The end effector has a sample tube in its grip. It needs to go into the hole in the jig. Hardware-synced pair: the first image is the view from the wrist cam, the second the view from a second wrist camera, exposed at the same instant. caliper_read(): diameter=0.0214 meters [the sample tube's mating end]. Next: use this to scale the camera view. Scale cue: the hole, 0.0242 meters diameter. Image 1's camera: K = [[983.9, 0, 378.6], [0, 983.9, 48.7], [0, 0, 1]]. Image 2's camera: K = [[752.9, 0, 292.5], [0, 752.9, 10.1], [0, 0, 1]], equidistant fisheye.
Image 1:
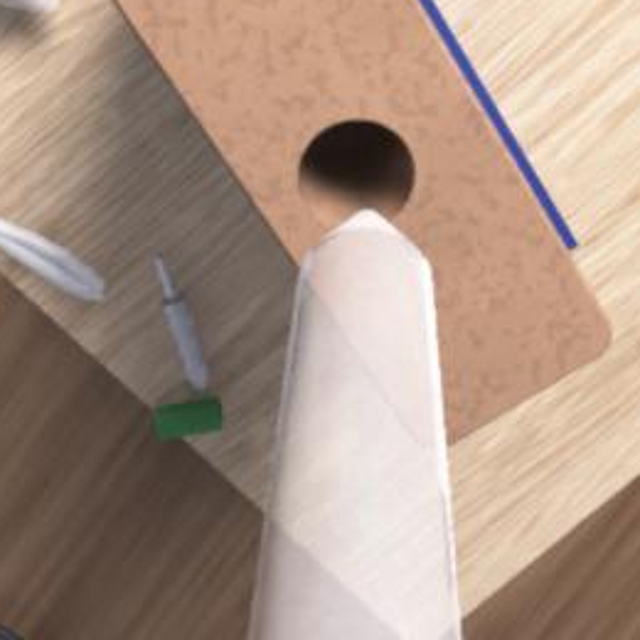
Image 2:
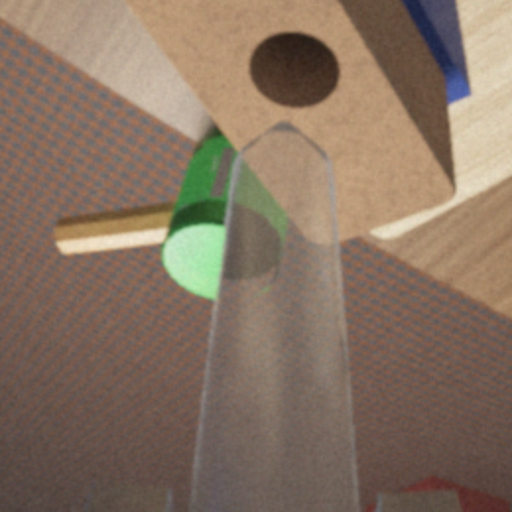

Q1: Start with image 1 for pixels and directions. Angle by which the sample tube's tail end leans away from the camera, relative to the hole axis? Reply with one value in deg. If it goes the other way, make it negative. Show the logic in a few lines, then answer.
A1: Tip at (366, 223)
50 mm back along its center line: (361, 420)
If it were straight, that would be at (402, 371)
The difference has a component of 40.1 px away from the camera
At about 6.89 px/mm, that's 40.1 / 6.89 = 5.8 mm
Its tail end leans asin(5.8 / 50) = 7° that way, so its tip points toward the camera
Answer: 7

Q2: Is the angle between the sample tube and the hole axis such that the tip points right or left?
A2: right

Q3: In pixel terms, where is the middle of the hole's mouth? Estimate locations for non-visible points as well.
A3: (356, 176)

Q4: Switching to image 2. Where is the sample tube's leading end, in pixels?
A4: (284, 130)

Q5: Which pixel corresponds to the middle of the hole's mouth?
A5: (294, 71)

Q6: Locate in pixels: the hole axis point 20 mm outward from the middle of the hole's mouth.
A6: (285, 116)

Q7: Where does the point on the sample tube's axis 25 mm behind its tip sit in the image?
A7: (282, 190)

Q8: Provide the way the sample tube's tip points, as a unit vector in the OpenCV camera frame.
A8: [0.00, -0.35, 0.94]

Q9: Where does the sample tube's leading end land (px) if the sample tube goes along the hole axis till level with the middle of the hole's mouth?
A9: (295, 71)

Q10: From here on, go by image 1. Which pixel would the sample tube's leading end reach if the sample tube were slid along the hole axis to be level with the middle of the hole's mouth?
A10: (355, 175)
